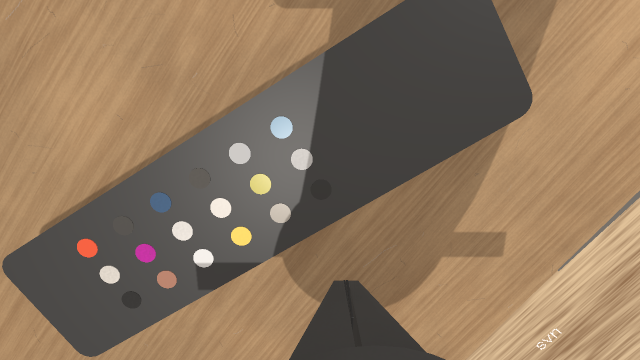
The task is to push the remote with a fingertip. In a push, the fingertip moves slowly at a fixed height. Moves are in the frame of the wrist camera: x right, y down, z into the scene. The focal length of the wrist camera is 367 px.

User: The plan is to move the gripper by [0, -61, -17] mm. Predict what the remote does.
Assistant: It slides, and turns counterclockwise by about 20° (seen from above).

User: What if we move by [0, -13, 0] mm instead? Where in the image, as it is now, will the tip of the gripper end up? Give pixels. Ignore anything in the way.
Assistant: [345, 251]
